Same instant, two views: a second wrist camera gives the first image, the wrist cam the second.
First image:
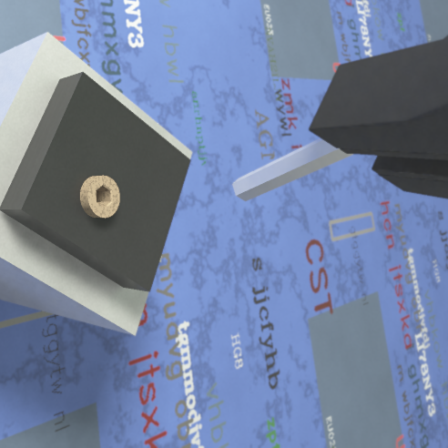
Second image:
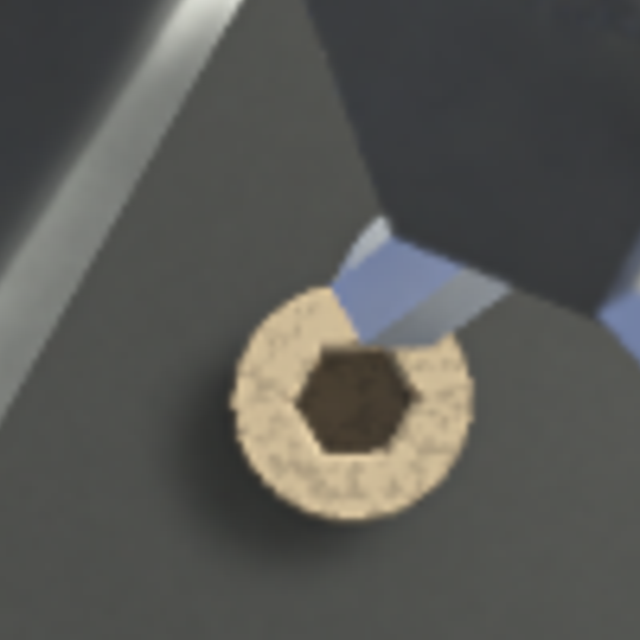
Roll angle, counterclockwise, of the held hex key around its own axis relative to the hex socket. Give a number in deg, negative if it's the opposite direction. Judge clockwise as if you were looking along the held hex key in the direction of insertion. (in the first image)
-3
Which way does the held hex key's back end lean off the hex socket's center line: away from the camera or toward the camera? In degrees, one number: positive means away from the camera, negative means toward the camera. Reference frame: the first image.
-8
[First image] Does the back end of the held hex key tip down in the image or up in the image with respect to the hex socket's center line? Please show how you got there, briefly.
Leading end at x=240, y=190
20 mm back along its center line: x=317, y=154
If it were straight, that would be at x=335, y=187
The difference has a component of 32.8 px up in the image
At about 5.62 px/mm, that's 32.8 / 5.62 = 5.8 mm
Its back end leans asin(5.8 / 20) = 17° that way, so its leading end points down in the image
Answer: up
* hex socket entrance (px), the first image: x=104, y=196
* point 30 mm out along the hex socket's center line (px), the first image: x=188, y=193
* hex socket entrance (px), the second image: x=353, y=400
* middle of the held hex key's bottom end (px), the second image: x=392, y=293
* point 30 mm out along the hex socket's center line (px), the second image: x=370, y=340
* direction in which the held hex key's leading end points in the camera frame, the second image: [-0.43, 0.27, 0.86]
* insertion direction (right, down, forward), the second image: [-0.16, 0.14, 0.98]
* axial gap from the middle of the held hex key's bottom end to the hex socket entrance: 44.5 mm
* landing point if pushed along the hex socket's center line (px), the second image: x=362, y=392
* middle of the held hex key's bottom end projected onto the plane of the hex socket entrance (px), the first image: x=103, y=194
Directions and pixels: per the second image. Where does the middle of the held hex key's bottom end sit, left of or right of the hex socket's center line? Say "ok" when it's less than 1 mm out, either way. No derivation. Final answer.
ok
